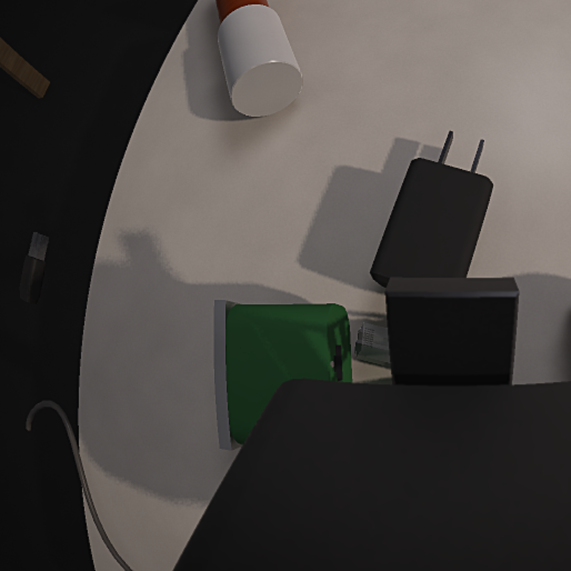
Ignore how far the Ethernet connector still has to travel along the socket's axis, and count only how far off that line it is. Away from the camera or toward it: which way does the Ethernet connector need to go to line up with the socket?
toward

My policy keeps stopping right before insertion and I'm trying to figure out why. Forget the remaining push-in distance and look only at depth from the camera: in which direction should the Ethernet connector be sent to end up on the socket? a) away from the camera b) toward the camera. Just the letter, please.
b

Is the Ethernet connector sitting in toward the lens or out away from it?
out

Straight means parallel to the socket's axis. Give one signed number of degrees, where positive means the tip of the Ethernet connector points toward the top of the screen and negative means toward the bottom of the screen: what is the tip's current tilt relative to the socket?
15.3

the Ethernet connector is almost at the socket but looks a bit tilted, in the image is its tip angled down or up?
its tip is angled up.

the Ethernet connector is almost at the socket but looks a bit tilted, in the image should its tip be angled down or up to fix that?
its tip should be angled down.

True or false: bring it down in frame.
True
